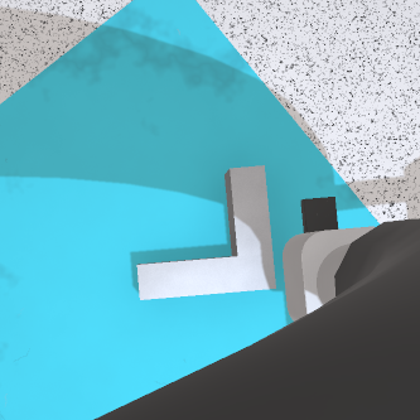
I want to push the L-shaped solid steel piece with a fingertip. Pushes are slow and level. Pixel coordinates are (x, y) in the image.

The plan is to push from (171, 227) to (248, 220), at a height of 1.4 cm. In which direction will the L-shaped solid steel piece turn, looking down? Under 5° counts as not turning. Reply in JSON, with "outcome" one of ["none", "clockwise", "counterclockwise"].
{"outcome": "clockwise"}
